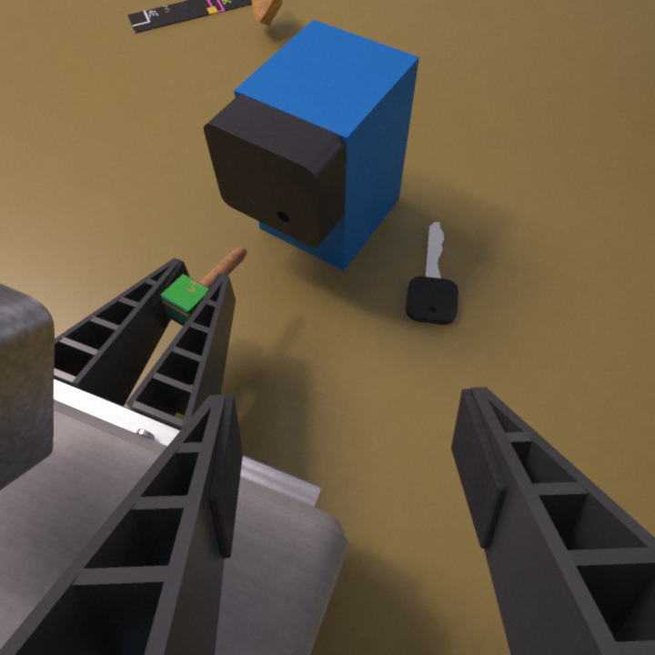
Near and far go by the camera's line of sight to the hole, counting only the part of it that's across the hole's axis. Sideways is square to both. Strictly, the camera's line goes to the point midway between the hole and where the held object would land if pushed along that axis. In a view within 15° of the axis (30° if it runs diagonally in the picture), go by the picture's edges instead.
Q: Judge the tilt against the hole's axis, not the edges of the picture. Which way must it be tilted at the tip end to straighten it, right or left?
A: left

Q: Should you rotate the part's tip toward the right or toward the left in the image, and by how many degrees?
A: Toward the left, 3°

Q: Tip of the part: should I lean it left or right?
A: Left.

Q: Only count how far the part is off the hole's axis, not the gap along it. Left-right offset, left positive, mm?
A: 3 mm

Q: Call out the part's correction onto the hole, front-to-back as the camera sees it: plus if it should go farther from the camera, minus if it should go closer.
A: -12 mm

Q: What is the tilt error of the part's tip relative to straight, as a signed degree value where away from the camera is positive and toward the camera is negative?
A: +6°
